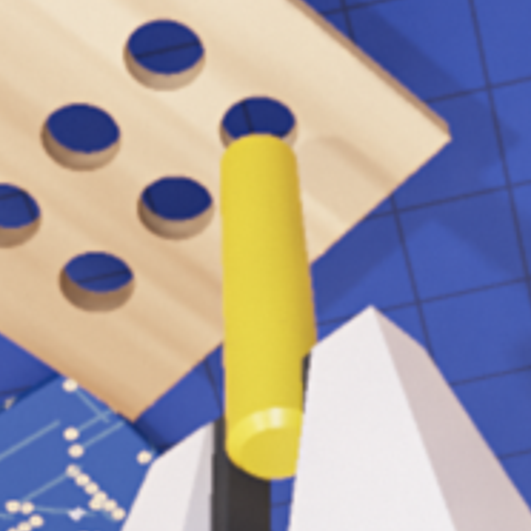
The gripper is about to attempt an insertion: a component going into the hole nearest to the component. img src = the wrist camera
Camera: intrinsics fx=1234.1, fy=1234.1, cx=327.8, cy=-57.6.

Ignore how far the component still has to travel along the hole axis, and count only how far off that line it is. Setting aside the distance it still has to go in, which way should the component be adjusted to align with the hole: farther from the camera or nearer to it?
Farther

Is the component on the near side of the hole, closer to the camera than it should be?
Yes

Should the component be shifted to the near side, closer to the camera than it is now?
No

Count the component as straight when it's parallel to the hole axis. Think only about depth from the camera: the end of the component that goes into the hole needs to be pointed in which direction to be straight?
Away from the camera

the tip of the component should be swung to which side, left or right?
right
